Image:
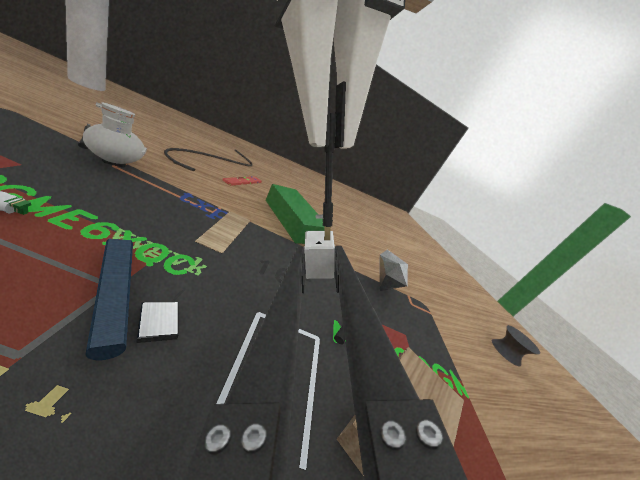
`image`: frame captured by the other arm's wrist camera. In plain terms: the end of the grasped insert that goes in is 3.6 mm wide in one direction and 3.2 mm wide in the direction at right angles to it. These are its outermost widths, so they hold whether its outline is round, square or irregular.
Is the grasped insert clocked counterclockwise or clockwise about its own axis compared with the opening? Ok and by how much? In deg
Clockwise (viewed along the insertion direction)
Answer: Hard to tell from this view: somewhere between 56° clockwise and 14° counterclockwise. A closer look or another angle would help.
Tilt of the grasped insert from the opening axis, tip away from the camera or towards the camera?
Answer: towards
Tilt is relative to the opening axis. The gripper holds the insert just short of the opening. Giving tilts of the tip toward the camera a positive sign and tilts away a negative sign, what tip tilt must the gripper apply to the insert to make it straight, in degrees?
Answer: -17°
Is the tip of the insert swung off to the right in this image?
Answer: No.
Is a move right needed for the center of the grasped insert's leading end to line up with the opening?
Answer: no
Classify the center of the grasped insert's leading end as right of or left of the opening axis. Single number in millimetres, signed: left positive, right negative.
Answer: -5.0
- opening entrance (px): [318, 242]
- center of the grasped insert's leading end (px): [327, 239]
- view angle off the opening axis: 57°
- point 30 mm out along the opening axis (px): [317, 196]
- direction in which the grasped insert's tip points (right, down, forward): [-0.02, 0.96, 0.27]
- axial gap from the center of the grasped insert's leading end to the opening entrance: 3.2 mm
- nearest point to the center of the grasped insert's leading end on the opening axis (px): [318, 238]
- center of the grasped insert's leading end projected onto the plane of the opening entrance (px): [327, 244]
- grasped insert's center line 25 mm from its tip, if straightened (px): [327, 200]
